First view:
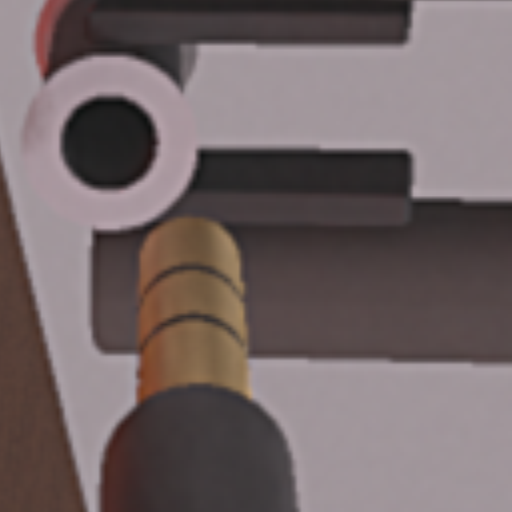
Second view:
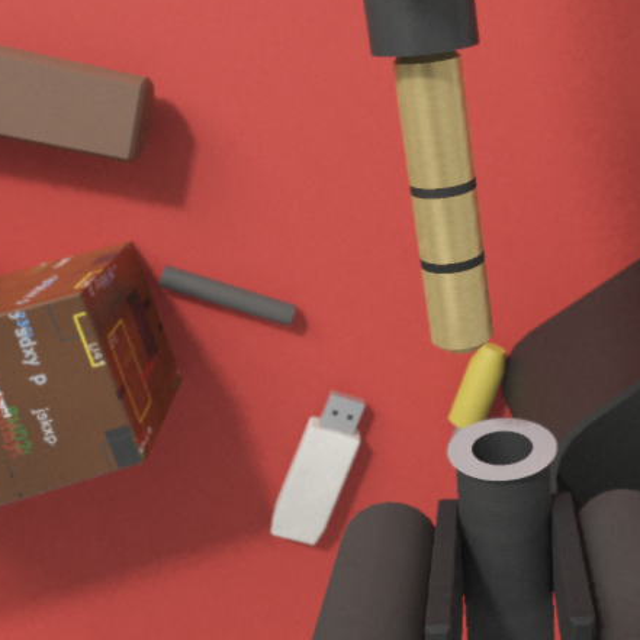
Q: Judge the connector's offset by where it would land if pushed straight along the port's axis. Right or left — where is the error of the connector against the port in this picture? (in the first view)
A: Right
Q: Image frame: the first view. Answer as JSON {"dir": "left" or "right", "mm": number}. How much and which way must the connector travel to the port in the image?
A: {"dir": "left", "mm": 5}
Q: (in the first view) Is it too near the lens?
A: No
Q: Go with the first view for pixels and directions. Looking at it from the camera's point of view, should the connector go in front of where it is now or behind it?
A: front
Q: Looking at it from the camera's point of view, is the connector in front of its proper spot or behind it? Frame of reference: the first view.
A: behind
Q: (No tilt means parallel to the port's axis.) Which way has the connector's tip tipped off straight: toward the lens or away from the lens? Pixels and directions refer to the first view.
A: Toward the lens, by 3.6°.
